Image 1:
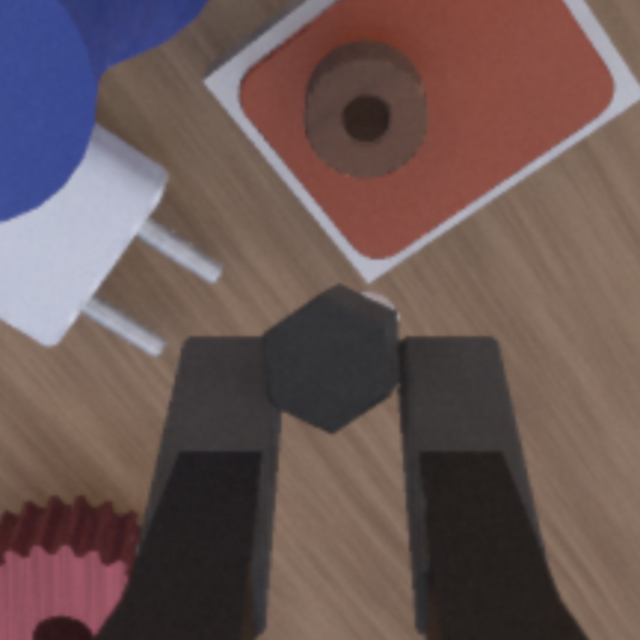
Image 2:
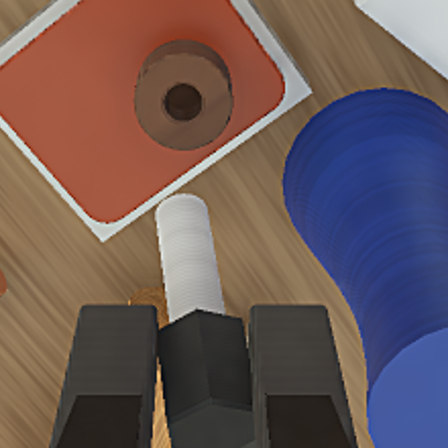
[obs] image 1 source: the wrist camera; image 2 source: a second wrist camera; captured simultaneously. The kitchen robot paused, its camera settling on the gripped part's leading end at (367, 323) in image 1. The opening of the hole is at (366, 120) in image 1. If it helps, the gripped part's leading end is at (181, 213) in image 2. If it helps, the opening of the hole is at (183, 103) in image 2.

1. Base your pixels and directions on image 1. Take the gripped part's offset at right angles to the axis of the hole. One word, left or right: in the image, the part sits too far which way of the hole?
left
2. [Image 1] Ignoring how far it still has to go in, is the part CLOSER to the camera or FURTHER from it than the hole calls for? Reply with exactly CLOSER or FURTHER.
FURTHER
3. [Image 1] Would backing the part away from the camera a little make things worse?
Yes
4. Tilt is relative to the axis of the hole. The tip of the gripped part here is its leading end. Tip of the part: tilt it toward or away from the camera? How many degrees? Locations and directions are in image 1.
Toward, 21°
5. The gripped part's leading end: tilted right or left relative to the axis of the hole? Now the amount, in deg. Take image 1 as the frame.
6° right
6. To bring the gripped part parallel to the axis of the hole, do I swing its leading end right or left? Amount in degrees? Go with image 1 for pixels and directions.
6° left
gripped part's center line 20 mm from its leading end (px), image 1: (347, 343)
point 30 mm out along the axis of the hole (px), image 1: (369, 187)
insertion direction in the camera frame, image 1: [0.00, -0.49, 0.87]
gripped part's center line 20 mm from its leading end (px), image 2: (198, 320)
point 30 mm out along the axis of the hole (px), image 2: (180, 157)
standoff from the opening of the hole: 6.38 cm
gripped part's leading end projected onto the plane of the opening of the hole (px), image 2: (187, 83)
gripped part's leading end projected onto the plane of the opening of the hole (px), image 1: (360, 145)
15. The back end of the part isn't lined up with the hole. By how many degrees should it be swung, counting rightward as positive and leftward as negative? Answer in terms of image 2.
-8°
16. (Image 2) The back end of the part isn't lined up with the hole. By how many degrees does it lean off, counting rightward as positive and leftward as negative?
+8°
